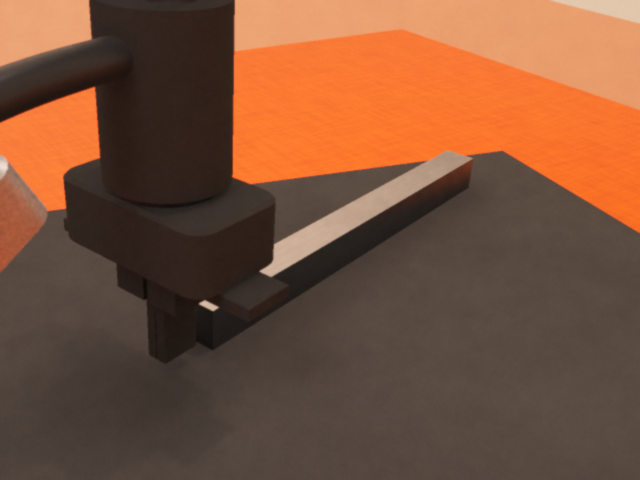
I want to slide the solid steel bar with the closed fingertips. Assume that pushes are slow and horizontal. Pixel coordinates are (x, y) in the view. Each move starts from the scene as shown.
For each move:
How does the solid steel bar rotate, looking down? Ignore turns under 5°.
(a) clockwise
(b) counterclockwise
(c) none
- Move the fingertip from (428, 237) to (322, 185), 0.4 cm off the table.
b
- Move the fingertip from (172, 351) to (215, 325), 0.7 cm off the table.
c
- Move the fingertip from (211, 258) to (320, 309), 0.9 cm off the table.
b
